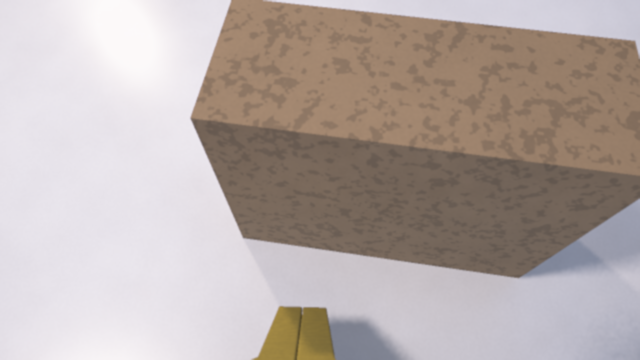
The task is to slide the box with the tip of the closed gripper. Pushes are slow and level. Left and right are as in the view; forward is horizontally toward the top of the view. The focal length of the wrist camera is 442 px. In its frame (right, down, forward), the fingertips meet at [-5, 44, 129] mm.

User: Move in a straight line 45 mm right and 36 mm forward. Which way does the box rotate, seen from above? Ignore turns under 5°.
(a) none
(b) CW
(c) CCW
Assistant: c

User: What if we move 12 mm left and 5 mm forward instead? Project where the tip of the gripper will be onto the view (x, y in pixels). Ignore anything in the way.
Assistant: [262, 310]

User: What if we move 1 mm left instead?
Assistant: [298, 329]

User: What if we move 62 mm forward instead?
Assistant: [305, 148]
